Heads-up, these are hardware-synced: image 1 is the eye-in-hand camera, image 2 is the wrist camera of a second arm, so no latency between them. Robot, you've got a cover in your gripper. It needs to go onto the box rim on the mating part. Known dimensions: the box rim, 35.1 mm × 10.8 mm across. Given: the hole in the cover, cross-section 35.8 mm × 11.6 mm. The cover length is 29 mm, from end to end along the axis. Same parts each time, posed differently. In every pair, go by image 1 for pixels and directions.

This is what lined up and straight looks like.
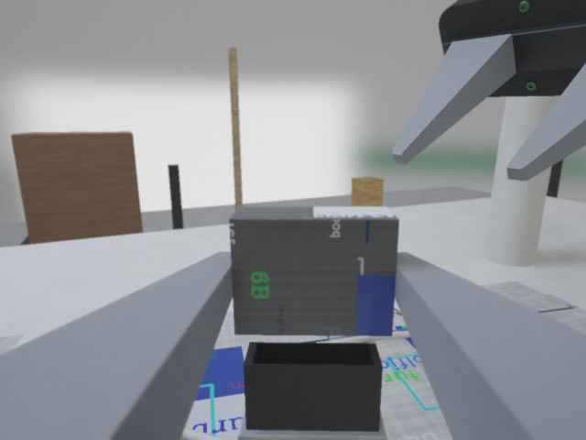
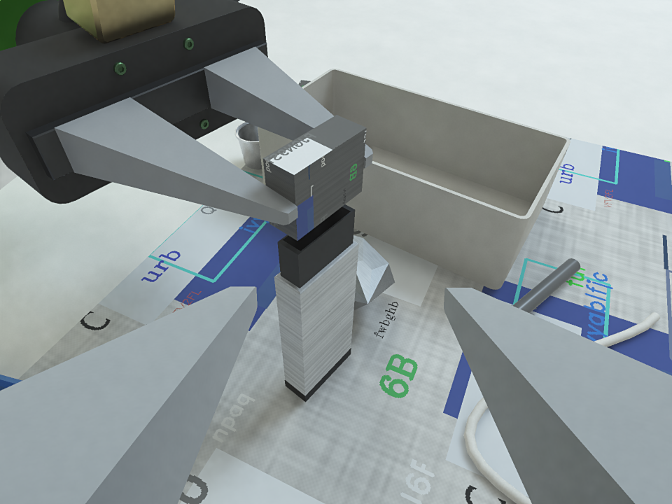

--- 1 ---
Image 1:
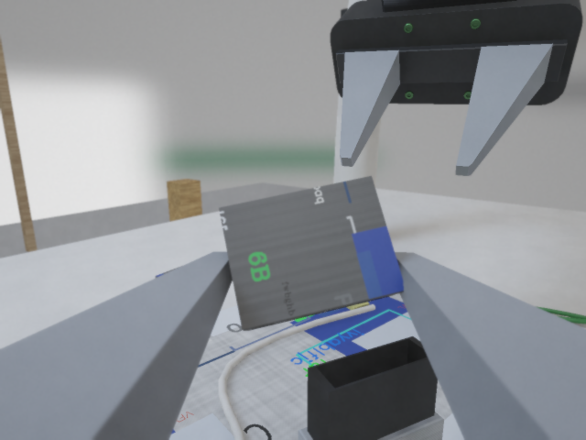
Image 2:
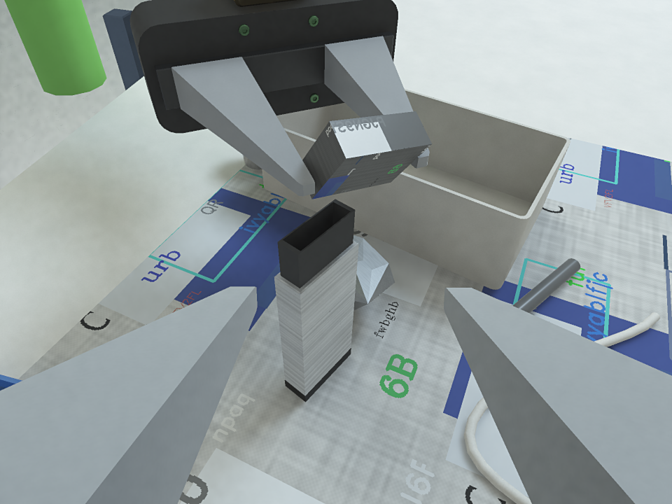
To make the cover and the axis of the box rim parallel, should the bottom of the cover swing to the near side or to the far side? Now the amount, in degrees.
far side, 27 deg
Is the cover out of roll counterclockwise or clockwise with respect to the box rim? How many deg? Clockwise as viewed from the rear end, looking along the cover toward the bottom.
clockwise, 20 deg
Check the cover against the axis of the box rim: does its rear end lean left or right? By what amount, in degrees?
left, 17 deg
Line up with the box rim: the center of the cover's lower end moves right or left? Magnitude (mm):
right, 13.5 mm
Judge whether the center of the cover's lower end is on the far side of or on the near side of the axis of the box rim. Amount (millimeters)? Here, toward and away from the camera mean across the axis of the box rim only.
near side, 7.3 mm
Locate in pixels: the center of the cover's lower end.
(323, 312)
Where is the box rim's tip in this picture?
(375, 360)
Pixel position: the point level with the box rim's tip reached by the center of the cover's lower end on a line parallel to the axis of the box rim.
(322, 373)
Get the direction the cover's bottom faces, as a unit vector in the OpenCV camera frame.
[0.23, 0.94, -0.25]

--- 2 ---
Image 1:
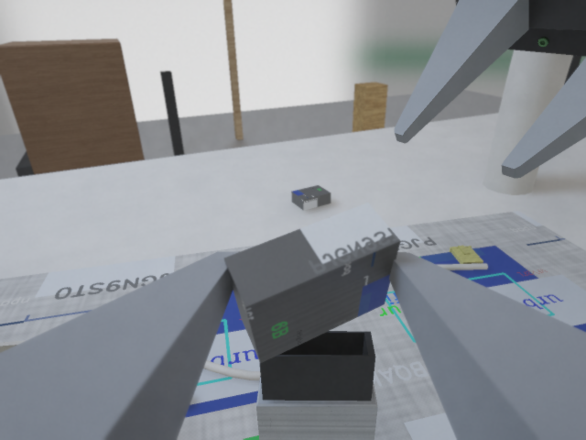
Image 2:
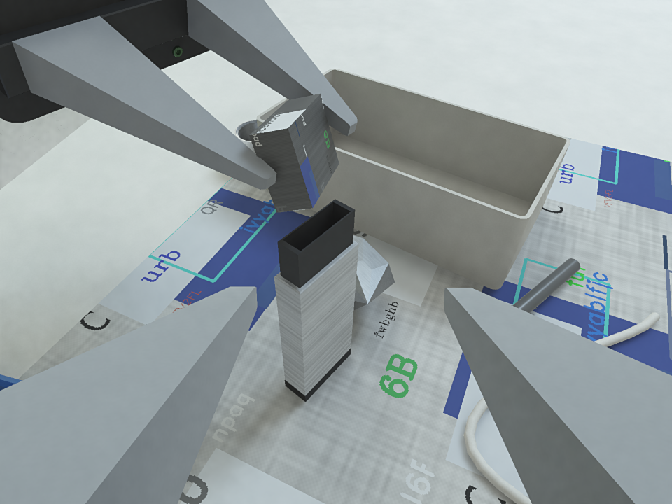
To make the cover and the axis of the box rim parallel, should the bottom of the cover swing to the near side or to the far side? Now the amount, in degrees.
near side, 21 deg
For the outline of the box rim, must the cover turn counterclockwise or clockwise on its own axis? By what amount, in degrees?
clockwise, 26 deg
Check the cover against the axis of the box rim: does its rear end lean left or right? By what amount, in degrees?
0 deg
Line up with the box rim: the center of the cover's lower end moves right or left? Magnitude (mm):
right, 1.0 mm
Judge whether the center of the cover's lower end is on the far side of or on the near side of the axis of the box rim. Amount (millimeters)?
near side, 4.6 mm
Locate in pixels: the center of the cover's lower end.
(313, 312)
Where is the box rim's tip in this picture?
(316, 343)
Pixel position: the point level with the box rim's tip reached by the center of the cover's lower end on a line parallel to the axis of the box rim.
(313, 354)
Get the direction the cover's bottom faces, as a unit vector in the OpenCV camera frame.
[0.03, 0.66, 0.75]

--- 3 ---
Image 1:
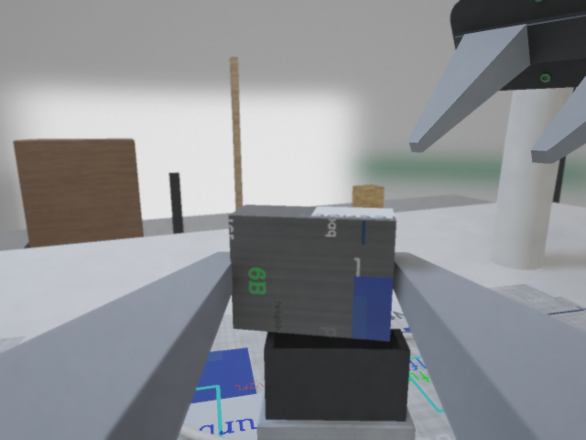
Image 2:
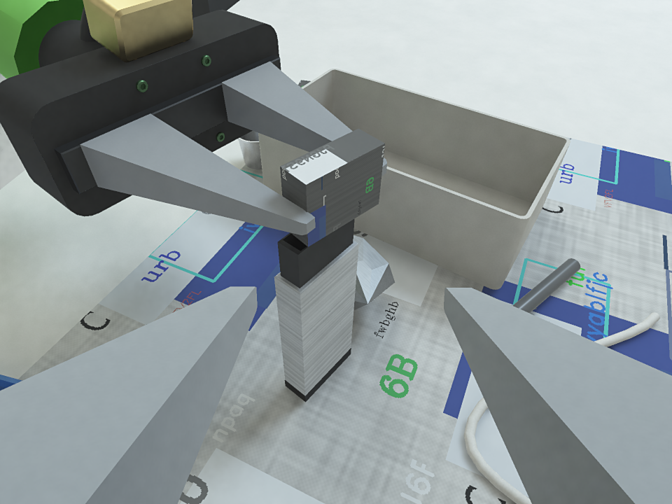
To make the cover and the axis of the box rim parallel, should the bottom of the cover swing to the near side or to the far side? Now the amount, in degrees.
0 deg
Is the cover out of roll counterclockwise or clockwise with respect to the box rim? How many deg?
clockwise, 8 deg
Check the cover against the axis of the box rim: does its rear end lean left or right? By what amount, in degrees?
0 deg
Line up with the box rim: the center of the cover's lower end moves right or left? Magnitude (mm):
right, 5.9 mm
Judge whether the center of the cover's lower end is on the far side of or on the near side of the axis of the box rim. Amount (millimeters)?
far side, 3.0 mm
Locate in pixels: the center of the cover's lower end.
(312, 322)
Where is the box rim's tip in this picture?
(335, 338)
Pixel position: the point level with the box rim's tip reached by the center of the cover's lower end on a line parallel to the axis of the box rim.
(312, 332)
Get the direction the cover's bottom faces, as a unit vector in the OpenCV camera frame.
[0.00, 0.97, 0.23]
